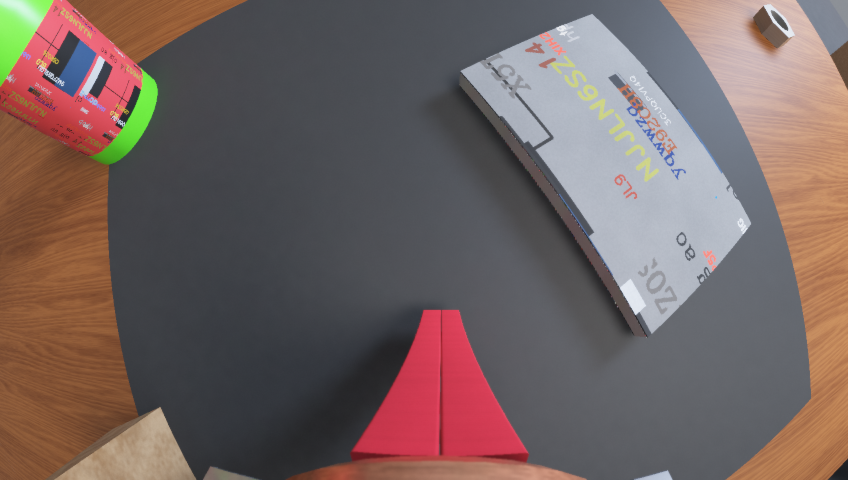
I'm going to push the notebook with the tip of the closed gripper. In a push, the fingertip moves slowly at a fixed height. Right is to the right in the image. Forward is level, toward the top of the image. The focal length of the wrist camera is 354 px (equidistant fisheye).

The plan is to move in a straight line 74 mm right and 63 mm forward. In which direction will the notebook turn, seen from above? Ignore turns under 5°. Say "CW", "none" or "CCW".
none

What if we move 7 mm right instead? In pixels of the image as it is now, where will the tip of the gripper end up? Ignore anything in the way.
(461, 319)

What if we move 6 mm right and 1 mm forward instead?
(456, 317)
